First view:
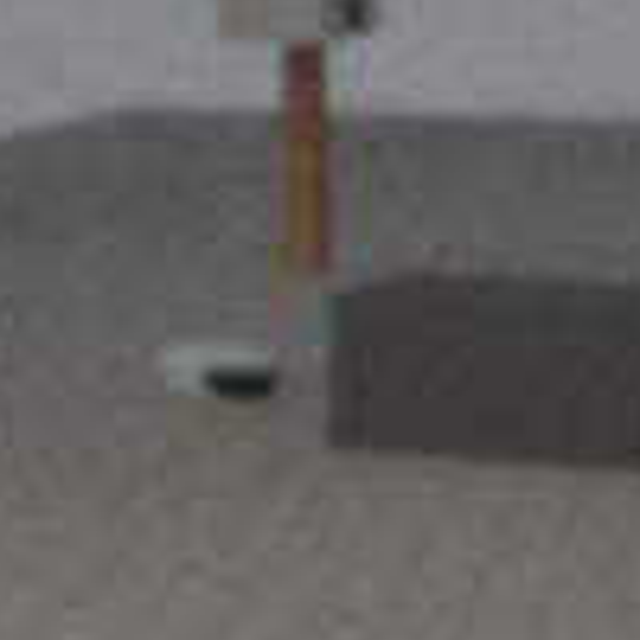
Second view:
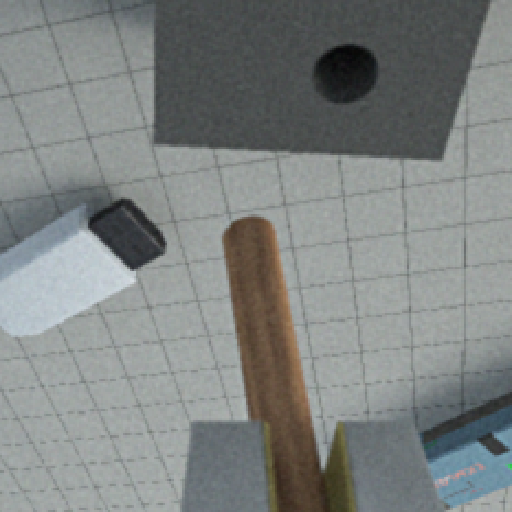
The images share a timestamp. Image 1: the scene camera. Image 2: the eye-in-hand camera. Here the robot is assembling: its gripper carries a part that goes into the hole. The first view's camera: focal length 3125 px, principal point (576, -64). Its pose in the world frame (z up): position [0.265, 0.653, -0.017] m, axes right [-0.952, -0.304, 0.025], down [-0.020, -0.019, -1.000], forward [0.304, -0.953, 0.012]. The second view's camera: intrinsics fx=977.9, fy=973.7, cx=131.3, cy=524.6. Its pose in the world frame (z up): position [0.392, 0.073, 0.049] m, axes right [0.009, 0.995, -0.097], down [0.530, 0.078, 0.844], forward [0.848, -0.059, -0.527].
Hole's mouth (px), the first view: (426, 286)
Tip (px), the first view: (308, 269)
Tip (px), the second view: (248, 237)
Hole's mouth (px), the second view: (345, 74)
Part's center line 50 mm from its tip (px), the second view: (292, 489)
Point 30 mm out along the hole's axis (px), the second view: (349, 223)
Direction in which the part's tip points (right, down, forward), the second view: [-0.05, -0.84, 0.54]
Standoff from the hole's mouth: 1 mm
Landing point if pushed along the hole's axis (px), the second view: (249, 233)
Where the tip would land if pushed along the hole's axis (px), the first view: (308, 273)
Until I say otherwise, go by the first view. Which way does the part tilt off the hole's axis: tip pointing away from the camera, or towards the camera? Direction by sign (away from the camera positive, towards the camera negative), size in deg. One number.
8
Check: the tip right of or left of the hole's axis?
Left
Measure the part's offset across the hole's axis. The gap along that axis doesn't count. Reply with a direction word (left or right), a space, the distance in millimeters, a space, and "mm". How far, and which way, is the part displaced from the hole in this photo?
left 23 mm
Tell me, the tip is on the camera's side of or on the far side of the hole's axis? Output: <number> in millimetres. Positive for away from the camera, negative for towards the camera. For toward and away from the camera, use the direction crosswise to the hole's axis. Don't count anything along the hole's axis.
20
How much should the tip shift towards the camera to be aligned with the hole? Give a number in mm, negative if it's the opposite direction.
20
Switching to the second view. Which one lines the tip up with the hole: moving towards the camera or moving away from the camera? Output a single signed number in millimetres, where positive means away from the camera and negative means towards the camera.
-27
